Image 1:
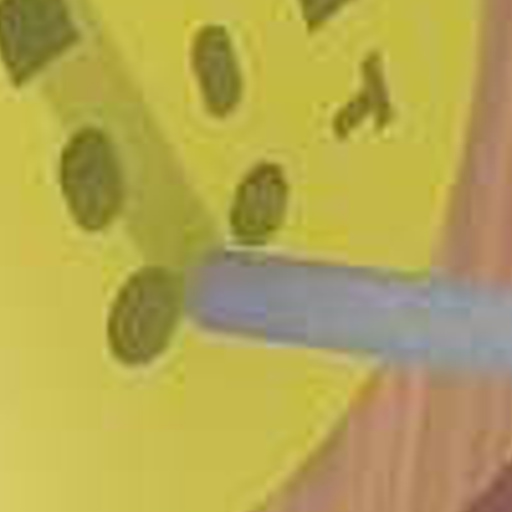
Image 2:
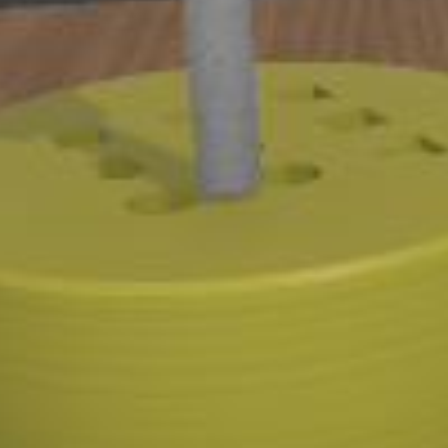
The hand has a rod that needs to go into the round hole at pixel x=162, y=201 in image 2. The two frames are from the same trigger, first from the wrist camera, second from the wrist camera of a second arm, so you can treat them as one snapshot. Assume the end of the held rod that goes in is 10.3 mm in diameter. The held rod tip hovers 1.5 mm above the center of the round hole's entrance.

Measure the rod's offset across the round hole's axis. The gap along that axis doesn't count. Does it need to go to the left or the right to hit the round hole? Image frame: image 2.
left

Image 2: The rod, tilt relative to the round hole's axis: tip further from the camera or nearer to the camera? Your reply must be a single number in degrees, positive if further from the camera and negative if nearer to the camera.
-9

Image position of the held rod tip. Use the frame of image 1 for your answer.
(217, 290)

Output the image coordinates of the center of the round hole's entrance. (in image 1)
(145, 316)

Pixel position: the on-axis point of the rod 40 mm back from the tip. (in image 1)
(486, 328)

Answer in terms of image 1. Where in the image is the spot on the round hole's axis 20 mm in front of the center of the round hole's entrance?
(274, 361)

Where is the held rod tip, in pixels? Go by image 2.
(229, 186)

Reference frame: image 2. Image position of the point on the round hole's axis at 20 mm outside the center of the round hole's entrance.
(150, 78)

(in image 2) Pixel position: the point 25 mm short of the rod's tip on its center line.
(218, 27)

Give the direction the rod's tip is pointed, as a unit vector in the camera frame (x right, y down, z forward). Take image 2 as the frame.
[0.04, 0.98, 0.18]

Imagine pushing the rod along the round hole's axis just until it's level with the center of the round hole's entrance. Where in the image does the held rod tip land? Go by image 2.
(230, 195)

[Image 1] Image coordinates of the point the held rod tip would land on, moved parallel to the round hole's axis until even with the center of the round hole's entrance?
(208, 287)

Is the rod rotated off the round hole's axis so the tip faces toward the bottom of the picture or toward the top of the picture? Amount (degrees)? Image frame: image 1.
Down, 8 deg
